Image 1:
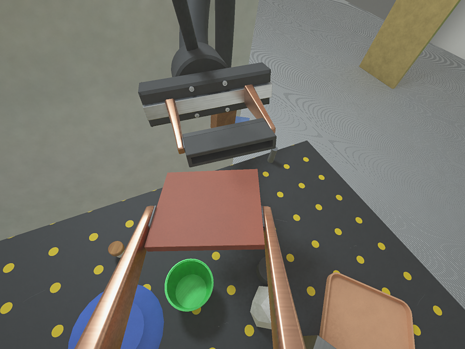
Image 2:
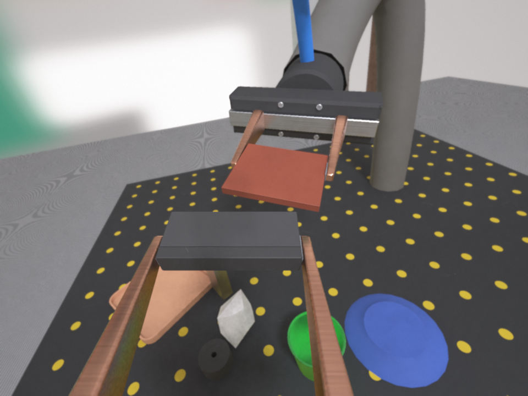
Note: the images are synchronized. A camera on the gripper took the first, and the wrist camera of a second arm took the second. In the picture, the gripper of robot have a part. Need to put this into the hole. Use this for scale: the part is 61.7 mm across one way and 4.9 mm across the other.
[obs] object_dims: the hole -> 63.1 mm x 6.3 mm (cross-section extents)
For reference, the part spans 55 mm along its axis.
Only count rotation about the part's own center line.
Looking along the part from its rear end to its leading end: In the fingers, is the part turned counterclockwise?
yes
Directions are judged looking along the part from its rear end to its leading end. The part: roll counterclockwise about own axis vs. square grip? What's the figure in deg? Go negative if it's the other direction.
3
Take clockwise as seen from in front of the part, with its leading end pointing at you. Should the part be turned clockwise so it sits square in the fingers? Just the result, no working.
no
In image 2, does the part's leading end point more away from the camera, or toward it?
toward
